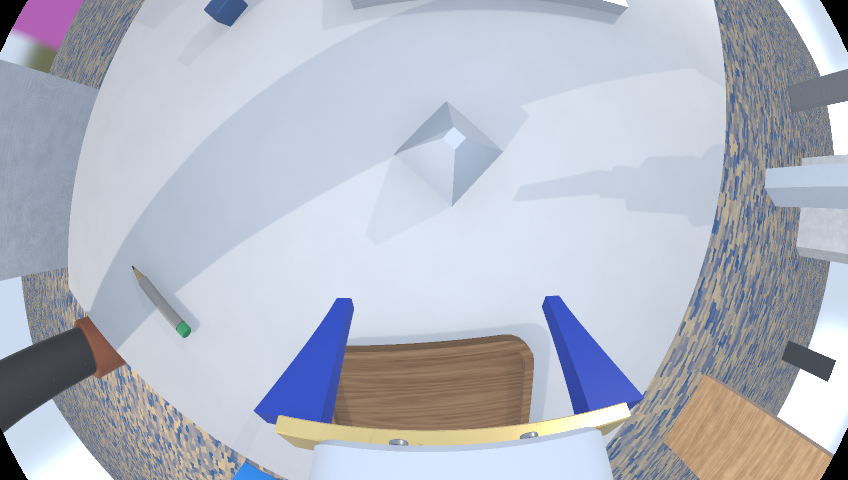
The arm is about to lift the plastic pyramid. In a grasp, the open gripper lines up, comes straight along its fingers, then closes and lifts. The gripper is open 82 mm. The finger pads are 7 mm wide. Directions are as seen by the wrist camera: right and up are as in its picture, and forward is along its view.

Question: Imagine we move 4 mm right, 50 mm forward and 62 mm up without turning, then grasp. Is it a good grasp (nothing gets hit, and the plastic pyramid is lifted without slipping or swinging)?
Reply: No

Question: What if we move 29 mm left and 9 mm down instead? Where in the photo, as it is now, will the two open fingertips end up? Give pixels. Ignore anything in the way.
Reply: [293, 319] and [479, 324]

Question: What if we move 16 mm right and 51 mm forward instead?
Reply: [400, 285] and [534, 283]
